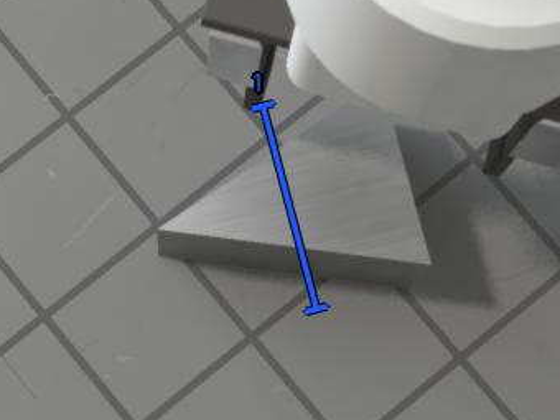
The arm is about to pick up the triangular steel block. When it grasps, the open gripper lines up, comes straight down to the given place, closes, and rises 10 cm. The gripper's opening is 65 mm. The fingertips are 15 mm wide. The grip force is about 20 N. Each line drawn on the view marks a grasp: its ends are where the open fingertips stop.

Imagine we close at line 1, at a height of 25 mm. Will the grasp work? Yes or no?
Yes
